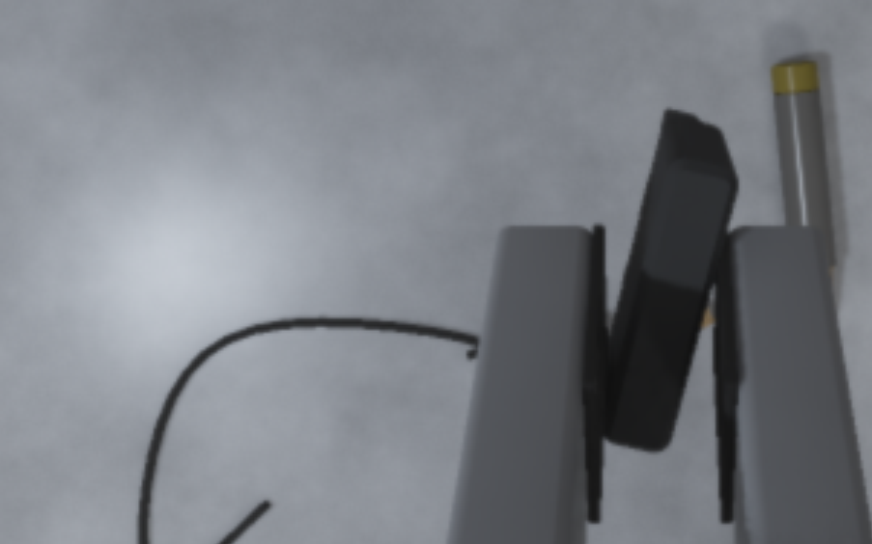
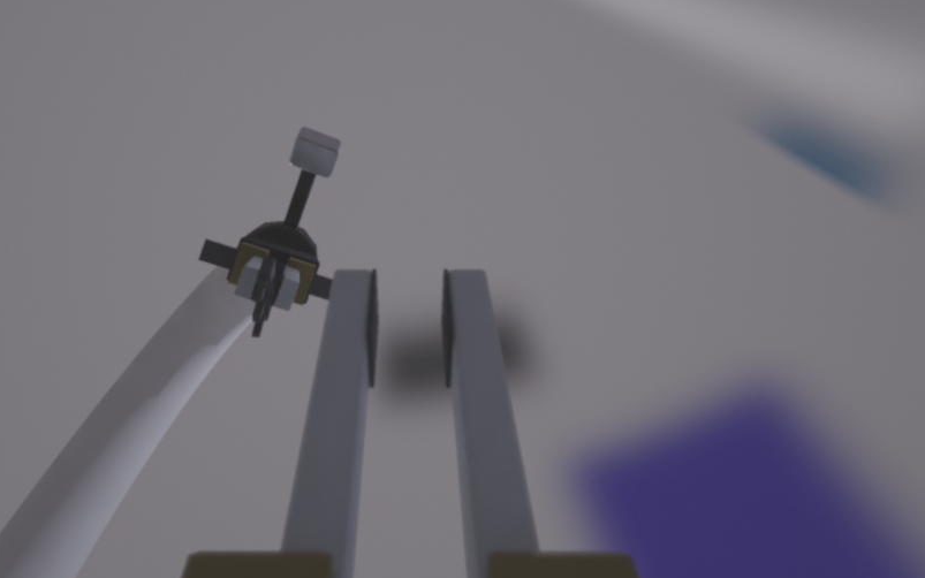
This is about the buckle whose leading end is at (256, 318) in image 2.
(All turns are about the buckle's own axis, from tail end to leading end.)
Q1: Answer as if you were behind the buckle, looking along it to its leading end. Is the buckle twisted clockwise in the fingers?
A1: Yes
